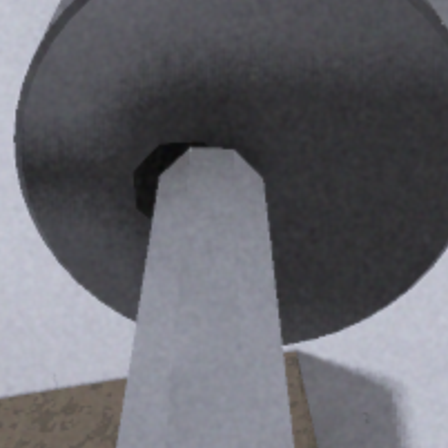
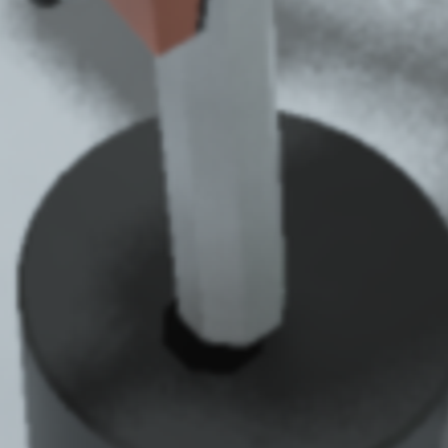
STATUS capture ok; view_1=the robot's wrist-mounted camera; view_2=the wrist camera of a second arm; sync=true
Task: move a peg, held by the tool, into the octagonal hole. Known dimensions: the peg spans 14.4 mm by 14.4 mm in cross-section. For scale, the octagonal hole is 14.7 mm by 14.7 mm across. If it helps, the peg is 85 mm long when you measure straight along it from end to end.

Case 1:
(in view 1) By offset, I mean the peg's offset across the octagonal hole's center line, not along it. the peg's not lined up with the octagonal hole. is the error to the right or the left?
to the right
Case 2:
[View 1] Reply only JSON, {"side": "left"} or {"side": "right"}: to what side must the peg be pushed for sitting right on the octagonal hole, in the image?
{"side": "left"}
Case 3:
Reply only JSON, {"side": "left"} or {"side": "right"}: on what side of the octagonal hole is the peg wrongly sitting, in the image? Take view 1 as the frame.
{"side": "right"}
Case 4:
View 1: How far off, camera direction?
0.6 mm too close to the camera.
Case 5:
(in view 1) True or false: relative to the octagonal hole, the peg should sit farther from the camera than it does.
True
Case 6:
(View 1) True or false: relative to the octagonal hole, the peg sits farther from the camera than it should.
False
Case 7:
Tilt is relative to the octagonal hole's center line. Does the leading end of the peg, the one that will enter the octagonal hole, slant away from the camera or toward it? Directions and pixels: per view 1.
away
